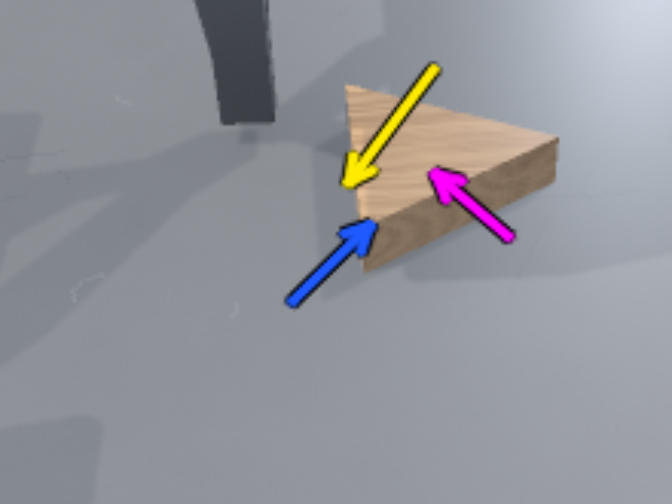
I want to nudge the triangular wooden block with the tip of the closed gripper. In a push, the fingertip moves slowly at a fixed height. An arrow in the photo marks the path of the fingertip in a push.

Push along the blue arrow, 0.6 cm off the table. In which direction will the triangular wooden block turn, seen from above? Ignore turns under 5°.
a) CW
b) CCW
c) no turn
b
